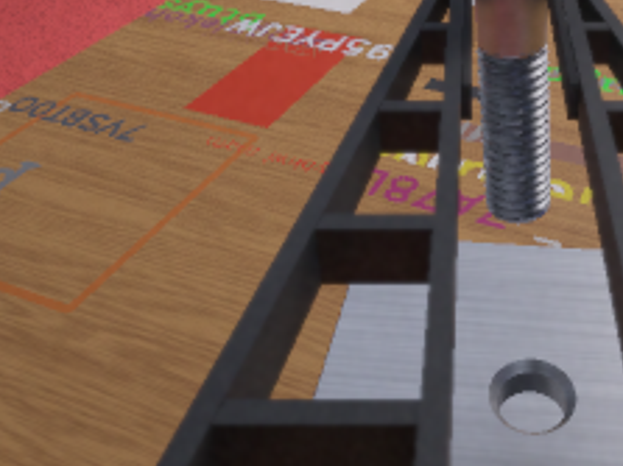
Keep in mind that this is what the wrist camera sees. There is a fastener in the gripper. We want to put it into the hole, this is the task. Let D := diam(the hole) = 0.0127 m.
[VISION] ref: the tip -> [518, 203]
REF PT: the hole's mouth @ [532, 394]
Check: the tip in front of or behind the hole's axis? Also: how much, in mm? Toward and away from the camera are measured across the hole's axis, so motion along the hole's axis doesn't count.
12.8 mm behind

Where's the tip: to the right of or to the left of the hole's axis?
Left

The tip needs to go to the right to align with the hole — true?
Yes

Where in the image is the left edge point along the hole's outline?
[497, 392]

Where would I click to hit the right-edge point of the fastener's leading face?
[550, 204]

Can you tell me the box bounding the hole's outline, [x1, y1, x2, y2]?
[497, 366, 566, 426]

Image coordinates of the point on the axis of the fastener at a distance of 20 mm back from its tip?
[514, 109]

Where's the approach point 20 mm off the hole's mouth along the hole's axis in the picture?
[535, 313]

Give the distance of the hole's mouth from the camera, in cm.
16.8 cm

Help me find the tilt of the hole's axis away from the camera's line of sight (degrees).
39

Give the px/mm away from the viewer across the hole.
4.7

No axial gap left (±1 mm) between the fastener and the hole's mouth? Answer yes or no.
No

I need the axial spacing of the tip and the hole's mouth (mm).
33.1

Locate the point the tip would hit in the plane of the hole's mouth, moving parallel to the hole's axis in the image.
[514, 338]

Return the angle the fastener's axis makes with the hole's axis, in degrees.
3
